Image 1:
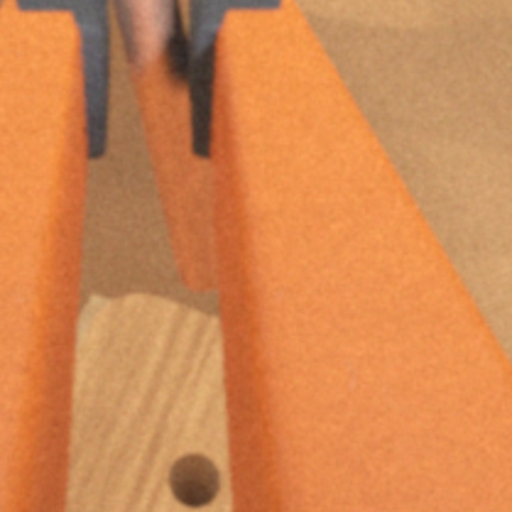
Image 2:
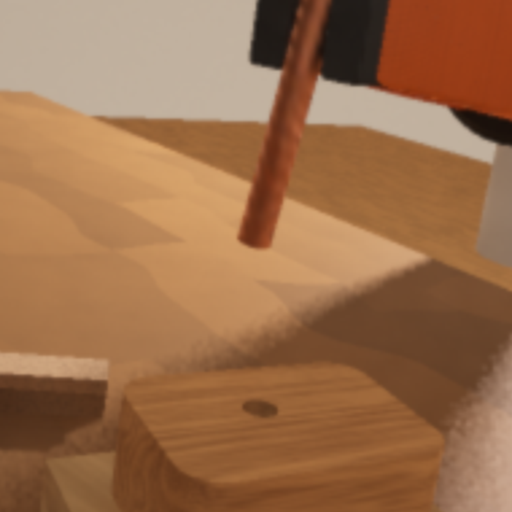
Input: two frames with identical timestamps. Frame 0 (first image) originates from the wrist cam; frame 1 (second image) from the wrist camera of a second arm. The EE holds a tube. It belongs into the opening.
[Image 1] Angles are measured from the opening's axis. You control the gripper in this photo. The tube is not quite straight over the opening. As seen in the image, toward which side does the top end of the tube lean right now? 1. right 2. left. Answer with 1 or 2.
2
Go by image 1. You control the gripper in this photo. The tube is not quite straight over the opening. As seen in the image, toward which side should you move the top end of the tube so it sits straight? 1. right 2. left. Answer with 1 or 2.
1
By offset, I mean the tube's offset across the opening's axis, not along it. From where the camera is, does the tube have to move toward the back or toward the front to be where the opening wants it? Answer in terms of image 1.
front
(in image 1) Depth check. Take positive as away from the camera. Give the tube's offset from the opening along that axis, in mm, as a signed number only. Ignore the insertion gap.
+11.4
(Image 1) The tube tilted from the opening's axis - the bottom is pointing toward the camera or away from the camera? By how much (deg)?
0 degrees
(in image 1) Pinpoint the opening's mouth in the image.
(194, 479)
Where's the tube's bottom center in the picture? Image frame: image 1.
(203, 269)
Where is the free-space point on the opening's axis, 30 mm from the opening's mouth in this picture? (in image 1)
(200, 389)
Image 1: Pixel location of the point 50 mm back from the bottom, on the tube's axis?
(150, 19)
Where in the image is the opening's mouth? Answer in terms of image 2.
(260, 408)
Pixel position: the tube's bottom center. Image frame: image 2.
(253, 241)
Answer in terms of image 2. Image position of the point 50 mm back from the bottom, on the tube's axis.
(312, 29)
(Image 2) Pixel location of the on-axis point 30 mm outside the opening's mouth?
(277, 293)
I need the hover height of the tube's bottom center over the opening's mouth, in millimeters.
44.3 mm
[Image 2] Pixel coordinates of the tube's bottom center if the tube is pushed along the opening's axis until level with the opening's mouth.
(227, 420)
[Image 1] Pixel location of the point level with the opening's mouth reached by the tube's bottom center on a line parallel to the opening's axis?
(194, 414)
